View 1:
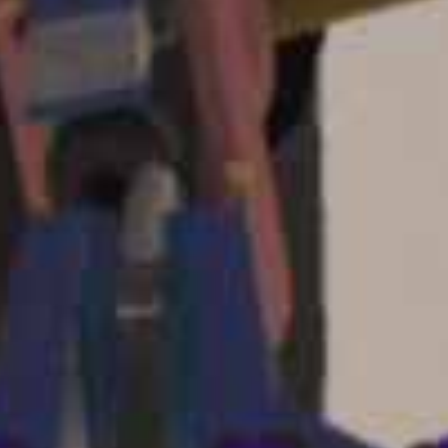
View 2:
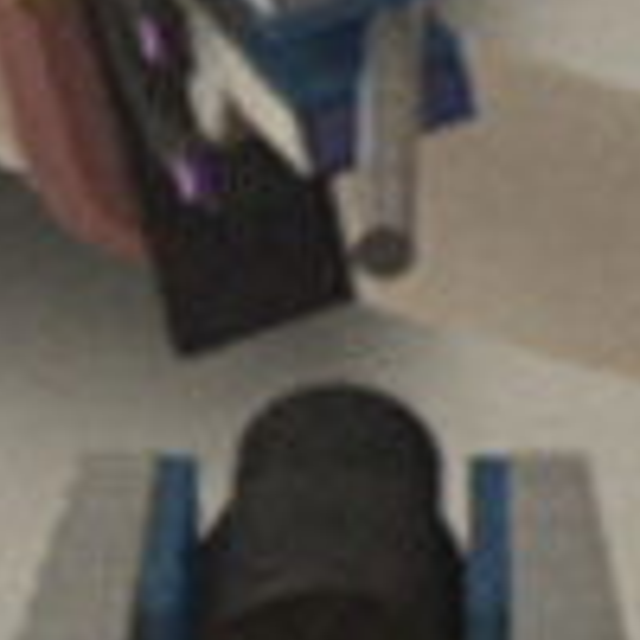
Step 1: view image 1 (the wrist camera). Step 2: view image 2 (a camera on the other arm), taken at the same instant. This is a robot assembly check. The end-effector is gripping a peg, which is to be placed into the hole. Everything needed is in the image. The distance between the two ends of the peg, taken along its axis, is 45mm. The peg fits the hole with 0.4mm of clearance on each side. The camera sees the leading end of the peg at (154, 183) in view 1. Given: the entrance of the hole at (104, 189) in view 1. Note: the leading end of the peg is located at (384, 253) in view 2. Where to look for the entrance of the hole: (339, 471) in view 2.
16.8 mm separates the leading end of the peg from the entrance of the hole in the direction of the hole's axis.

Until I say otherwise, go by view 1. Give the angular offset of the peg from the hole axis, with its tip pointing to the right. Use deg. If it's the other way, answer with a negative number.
0.0
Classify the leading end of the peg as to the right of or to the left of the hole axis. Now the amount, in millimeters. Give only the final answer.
Right, 7 mm
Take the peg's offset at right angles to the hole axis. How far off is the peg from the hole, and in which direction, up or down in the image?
4 mm up
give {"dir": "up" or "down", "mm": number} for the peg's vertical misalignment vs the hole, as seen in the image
{"dir": "up", "mm": 4}
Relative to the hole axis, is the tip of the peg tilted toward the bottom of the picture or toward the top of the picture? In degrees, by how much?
0.0 degrees
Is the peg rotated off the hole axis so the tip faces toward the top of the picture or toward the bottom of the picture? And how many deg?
0.0 degrees
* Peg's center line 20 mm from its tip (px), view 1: (147, 222)
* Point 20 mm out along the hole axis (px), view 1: (94, 225)
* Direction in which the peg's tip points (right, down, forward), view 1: [-0.01, -0.24, 0.97]
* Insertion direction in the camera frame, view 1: [-0.01, -0.24, 0.97]
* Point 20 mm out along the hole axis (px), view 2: (348, 317)
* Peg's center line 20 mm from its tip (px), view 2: (389, 126)
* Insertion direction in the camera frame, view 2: [0.00, 0.56, -0.83]
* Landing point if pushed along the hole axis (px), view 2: (378, 379)
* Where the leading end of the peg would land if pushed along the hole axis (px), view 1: (158, 156)
